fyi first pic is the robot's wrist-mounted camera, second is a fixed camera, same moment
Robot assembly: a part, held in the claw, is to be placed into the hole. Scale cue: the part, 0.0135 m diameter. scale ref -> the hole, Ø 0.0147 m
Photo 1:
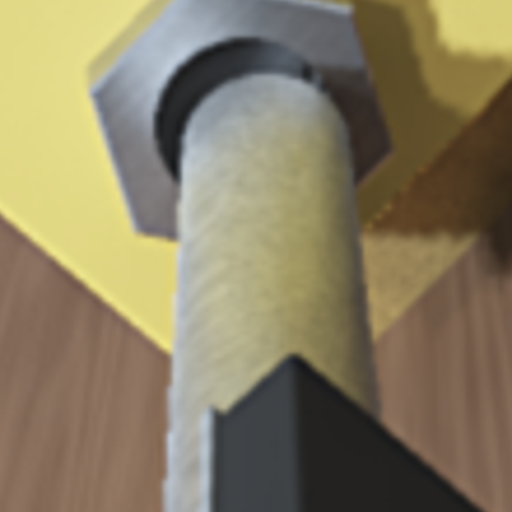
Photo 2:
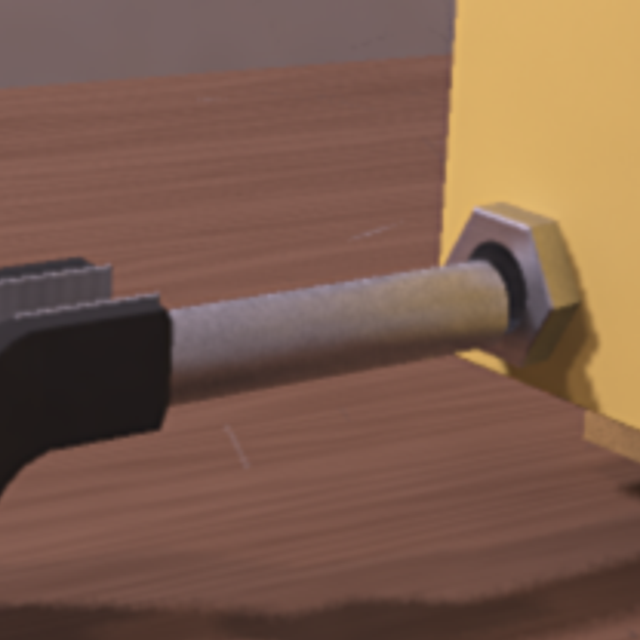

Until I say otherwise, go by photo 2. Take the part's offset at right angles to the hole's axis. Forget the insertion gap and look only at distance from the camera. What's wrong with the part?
Too far from the camera.
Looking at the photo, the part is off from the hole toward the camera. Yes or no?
No
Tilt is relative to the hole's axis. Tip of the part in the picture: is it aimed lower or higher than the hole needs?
lower
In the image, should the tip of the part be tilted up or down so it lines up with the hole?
up
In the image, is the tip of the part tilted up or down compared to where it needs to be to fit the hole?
down
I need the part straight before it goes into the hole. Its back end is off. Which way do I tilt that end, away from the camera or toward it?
Toward the camera.
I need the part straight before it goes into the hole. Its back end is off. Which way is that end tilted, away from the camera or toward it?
Away from the camera.
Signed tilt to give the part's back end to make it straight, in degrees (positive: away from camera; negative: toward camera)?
-7.0°
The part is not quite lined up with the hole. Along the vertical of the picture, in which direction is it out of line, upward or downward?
Downward
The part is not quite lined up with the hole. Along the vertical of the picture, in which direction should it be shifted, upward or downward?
Upward
